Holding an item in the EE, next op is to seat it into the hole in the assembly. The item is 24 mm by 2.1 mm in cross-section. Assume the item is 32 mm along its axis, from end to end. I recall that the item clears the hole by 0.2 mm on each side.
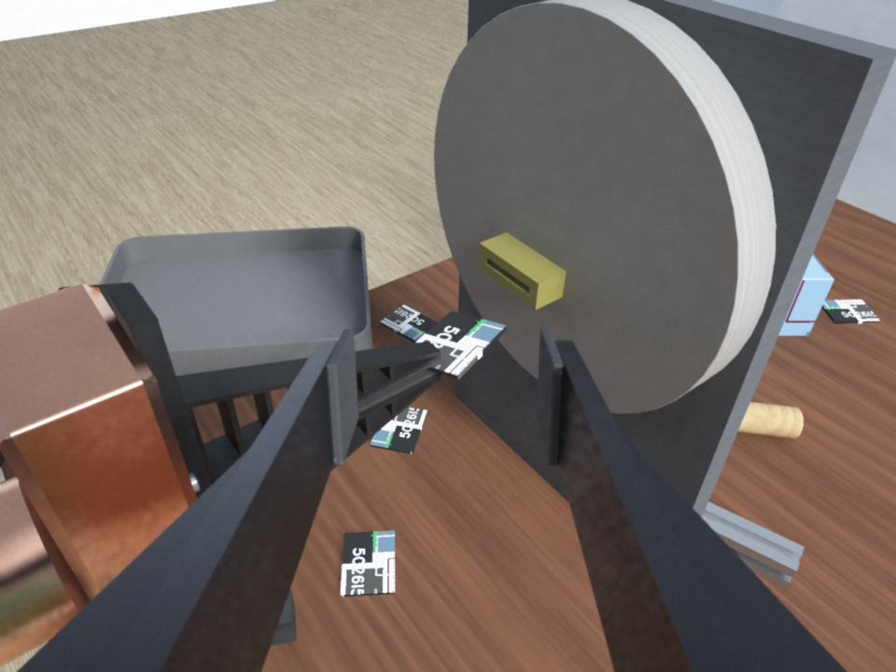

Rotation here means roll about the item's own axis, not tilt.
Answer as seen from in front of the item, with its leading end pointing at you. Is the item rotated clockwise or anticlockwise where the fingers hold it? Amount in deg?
9° clockwise
